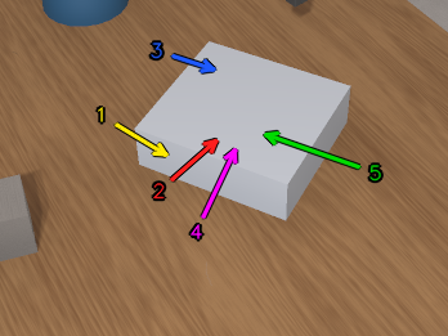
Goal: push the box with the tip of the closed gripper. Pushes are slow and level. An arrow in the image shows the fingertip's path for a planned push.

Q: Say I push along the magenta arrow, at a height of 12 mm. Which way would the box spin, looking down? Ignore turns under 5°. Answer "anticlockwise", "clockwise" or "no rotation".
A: no rotation
